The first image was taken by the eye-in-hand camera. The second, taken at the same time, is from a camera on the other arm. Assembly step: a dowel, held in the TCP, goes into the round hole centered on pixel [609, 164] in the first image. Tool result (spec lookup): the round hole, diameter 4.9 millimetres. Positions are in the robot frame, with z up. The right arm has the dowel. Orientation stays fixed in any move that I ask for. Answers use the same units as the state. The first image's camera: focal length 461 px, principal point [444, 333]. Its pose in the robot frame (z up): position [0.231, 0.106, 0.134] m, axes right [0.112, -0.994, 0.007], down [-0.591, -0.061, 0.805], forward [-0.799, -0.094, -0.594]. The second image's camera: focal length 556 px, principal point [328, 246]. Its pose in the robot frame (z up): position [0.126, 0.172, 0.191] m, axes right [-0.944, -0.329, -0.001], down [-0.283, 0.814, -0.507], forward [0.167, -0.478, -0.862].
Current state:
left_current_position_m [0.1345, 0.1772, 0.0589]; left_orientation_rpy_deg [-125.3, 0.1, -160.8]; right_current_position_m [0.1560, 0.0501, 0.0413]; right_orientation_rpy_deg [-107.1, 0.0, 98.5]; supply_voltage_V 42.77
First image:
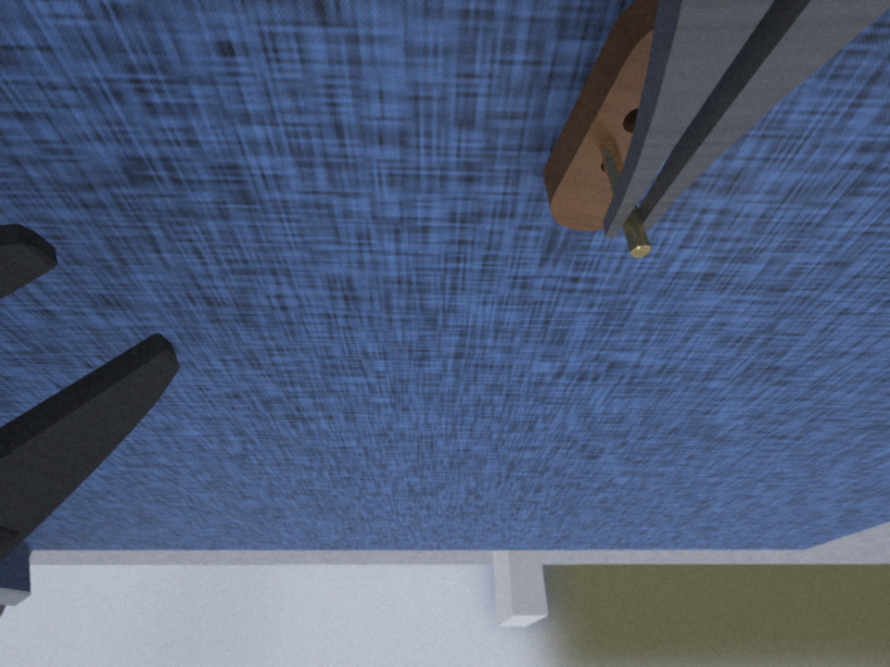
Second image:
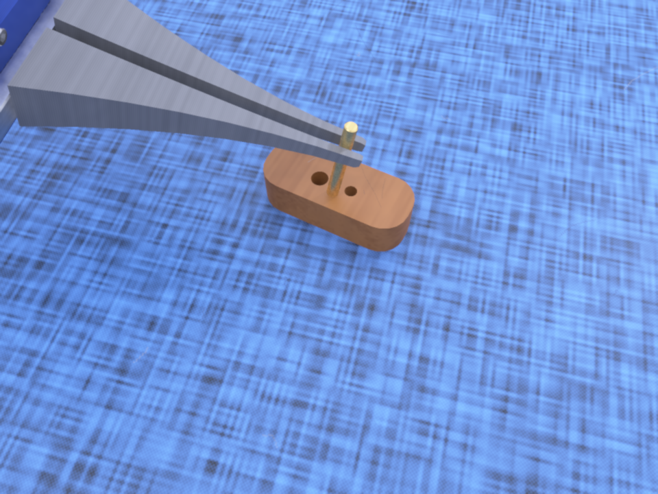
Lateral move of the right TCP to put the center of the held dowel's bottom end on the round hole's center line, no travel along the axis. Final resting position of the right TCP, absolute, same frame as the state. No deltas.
[0.1496, 0.0467, 0.0413]
